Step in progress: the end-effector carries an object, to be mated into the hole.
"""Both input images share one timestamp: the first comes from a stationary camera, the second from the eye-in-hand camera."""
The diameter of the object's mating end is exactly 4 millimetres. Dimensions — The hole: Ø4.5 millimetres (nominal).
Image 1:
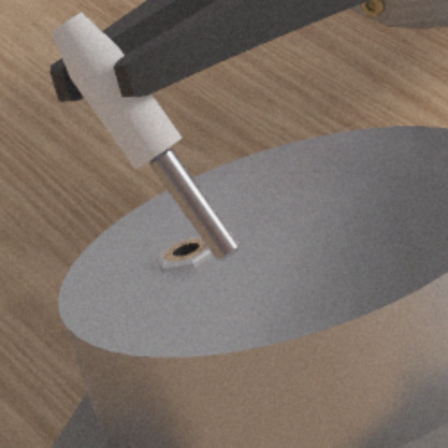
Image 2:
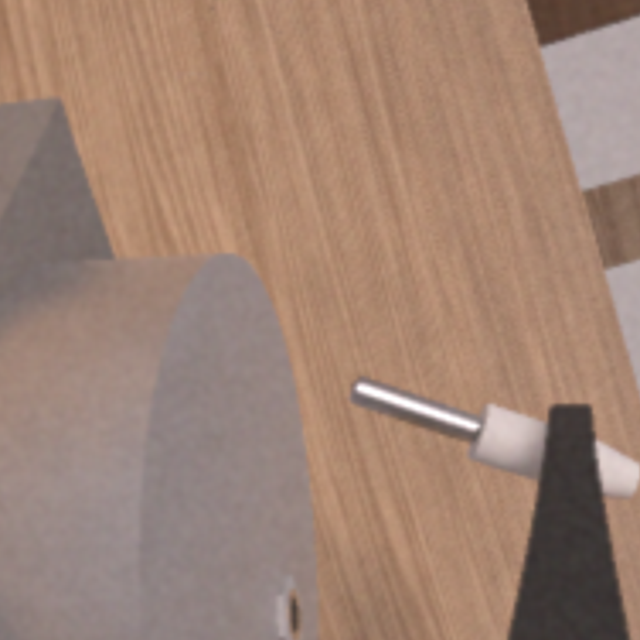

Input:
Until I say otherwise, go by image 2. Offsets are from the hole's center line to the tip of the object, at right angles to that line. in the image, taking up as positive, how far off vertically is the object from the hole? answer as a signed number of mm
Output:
+29.9 mm

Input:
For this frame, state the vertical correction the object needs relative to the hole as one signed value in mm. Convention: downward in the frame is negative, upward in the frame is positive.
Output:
-29.9 mm

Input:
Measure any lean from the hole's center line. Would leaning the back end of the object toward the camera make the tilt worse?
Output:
No

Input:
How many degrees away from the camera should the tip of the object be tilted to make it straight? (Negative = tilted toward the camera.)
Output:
15°

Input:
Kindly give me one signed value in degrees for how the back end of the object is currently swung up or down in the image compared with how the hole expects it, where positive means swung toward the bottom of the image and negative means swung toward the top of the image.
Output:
+20°

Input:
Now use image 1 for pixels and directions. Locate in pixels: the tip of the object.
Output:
(230, 255)

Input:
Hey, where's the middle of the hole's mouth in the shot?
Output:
(186, 249)

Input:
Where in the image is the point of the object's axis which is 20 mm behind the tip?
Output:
(150, 142)

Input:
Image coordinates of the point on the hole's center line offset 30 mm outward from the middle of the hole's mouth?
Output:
(131, 80)

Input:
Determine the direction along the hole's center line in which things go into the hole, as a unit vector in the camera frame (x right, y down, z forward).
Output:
[0.23, 0.92, 0.31]

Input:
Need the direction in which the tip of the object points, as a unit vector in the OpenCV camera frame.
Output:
[0.57, 0.82, 0.06]

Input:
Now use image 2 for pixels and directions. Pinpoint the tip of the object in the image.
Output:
(351, 388)

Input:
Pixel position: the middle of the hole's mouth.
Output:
(294, 615)

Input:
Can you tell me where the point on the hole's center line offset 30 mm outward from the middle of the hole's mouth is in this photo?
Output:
(520, 608)

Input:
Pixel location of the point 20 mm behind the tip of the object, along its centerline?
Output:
(492, 435)

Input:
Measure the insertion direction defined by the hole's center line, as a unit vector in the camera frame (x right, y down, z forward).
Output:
[-1.00, 0.05, -0.05]

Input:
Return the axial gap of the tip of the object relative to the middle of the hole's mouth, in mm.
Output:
9.2 mm

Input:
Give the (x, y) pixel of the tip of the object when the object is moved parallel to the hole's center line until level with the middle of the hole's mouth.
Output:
(284, 390)

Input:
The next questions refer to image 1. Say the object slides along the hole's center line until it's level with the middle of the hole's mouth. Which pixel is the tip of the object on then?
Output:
(247, 310)

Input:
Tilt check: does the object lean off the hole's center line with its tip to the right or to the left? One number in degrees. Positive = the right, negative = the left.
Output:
17

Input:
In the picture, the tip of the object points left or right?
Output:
right
